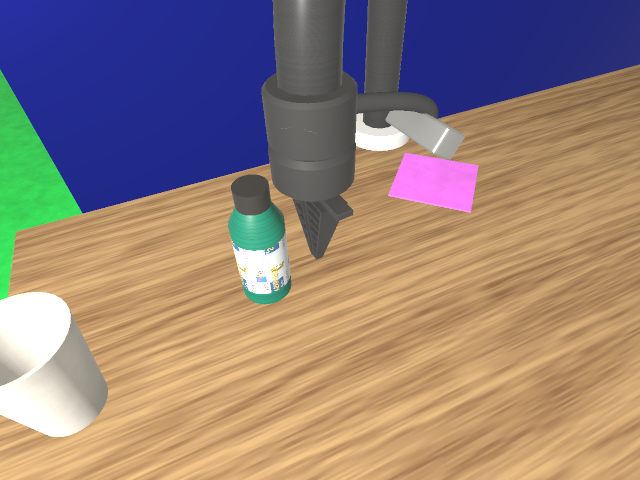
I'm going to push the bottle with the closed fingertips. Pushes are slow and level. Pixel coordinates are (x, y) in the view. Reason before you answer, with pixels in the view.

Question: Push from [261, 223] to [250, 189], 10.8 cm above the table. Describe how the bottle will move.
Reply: Center of mass: [260, 247]
The push is 10.8 cm up, and the edge of the base is 2.2 cm past the center of mass.
Tipping takes table friction over about 0.2, and most tables have more.
Answer: It starts to tip over.
